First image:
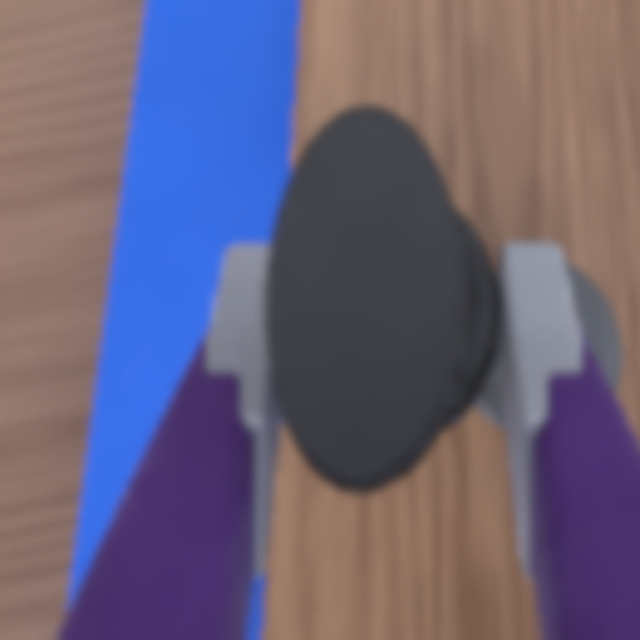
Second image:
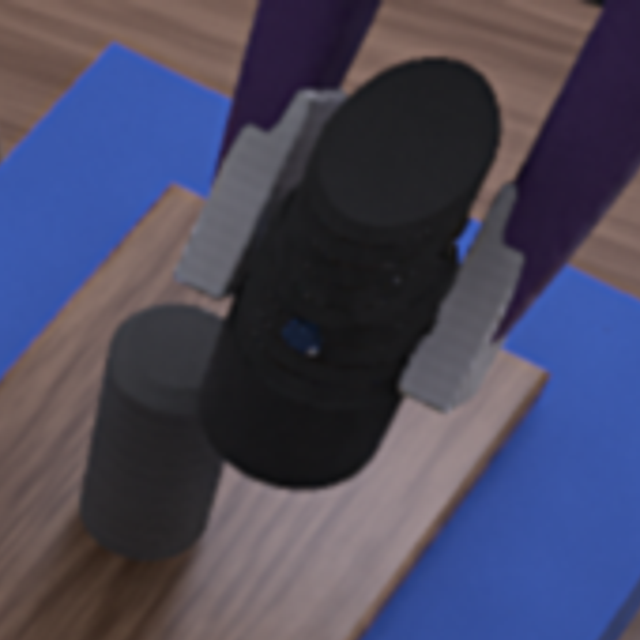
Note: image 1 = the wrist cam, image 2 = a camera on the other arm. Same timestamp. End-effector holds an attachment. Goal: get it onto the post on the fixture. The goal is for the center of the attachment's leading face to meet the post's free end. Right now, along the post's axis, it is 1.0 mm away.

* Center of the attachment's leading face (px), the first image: [403, 316]
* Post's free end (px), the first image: [546, 346]
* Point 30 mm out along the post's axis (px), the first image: [582, 337]
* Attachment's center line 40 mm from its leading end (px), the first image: [364, 285]
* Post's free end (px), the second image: [182, 345]
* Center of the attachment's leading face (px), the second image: [289, 413]
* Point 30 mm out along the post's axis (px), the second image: [229, 145]
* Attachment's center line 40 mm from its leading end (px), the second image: [401, 158]
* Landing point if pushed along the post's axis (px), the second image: [288, 419]
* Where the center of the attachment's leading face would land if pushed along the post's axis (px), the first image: [403, 317]
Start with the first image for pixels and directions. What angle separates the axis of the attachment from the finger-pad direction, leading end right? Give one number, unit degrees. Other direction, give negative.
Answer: 5
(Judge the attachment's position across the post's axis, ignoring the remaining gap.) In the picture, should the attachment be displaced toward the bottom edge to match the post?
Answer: Yes
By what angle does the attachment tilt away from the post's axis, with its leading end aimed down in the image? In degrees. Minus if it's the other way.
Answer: 1
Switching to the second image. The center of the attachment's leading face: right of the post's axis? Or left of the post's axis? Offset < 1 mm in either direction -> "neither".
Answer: Right
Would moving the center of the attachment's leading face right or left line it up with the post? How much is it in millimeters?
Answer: Left, 13.3 mm
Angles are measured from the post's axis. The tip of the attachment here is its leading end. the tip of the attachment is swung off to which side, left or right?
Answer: left
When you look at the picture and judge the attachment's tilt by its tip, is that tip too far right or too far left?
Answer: The tip is too far left.
